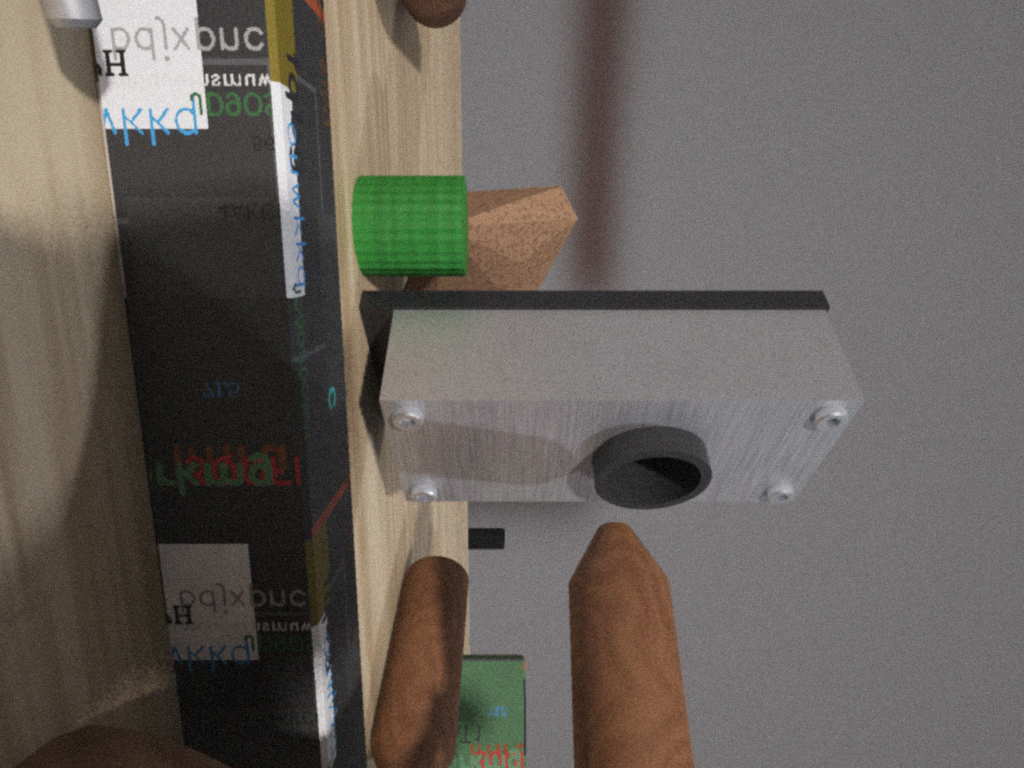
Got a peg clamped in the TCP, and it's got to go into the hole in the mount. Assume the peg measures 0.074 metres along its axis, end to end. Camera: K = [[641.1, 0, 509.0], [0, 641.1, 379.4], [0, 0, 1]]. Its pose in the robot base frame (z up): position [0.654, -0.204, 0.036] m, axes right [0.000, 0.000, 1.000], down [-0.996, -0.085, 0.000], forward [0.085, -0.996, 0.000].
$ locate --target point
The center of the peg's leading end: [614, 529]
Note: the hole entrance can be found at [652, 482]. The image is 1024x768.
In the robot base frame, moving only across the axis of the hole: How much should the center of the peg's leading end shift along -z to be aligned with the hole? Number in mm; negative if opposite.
-9

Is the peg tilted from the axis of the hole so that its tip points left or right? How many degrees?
Right, 1 degree

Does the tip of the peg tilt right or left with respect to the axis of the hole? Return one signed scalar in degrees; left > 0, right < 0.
-1

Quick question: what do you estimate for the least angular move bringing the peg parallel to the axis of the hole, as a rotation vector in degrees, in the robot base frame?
[1, 1, 1]

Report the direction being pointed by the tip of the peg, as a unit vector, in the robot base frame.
[0.82, -0.57, 0.03]

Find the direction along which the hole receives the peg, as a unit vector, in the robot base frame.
[0.83, -0.56, 0.00]

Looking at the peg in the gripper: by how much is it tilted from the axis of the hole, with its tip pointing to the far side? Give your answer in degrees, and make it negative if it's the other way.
1

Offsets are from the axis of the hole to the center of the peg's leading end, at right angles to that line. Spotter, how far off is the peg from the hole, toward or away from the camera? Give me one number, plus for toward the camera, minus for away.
-4 mm

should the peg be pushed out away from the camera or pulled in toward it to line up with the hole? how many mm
pulled in toward the camera, 4 mm
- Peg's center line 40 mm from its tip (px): [629, 719]
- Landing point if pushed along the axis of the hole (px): [610, 495]
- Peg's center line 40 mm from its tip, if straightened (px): [635, 720]
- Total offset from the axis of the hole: 11 mm
